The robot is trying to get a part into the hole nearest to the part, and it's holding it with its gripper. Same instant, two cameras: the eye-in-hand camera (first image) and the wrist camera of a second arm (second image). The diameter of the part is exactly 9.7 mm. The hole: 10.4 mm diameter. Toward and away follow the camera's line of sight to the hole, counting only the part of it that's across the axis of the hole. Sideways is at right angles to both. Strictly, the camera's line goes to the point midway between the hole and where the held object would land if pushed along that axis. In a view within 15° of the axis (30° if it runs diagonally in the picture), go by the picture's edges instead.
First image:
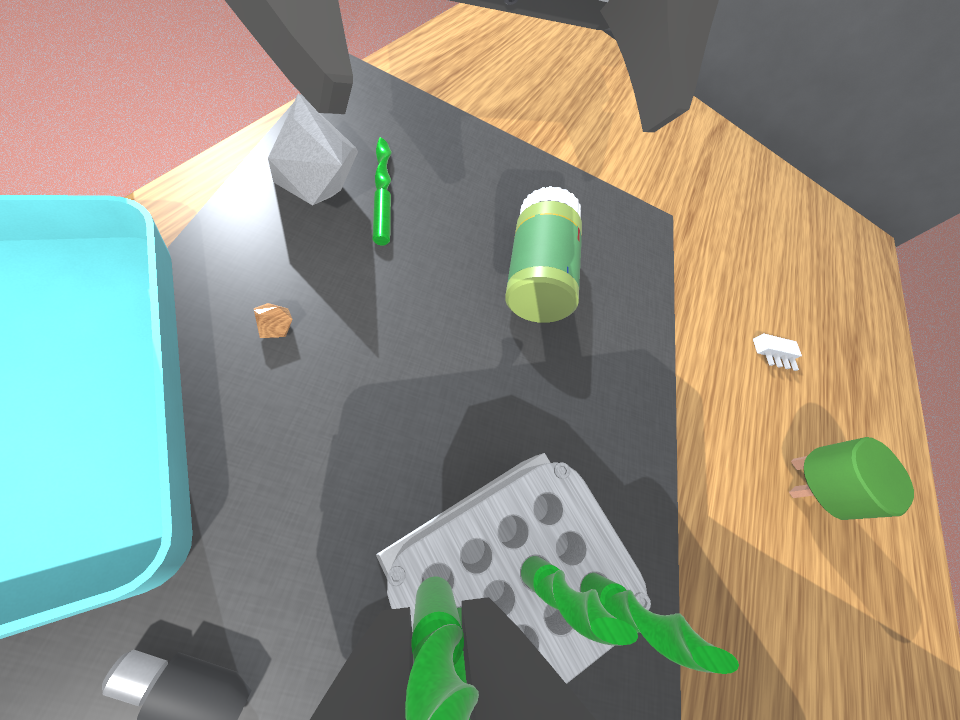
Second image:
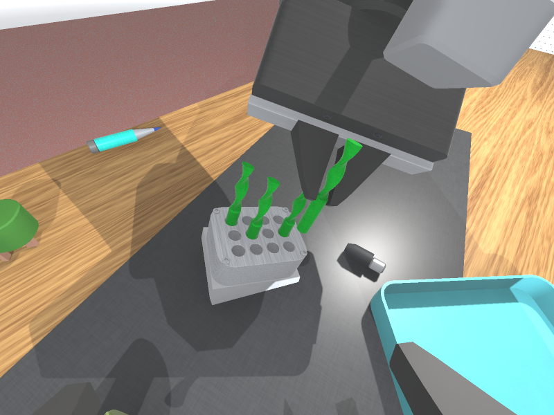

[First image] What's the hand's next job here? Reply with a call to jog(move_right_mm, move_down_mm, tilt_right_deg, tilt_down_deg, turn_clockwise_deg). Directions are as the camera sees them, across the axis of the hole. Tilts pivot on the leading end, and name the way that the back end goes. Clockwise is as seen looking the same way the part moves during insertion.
jog(1.6, 1.3, 0, 0, 0)
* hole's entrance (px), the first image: (437, 581)
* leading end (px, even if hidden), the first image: (434, 596)
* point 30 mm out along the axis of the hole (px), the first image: (441, 606)
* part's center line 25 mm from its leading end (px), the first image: (436, 625)
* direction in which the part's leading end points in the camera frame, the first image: [-0.10, 0.32, 0.94]
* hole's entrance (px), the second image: (289, 246)
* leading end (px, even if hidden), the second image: (302, 229)
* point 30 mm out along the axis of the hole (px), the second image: (302, 223)
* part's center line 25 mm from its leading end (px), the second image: (315, 207)
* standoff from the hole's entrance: 25 mm
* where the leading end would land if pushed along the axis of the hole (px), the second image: (290, 247)
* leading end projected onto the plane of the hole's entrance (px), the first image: (433, 577)
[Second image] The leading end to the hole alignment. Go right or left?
left
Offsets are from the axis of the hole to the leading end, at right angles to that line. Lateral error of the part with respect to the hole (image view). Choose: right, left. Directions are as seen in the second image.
Right
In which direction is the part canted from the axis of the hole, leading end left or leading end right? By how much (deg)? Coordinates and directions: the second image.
0°
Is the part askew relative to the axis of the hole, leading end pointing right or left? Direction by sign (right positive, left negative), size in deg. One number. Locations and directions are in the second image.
0
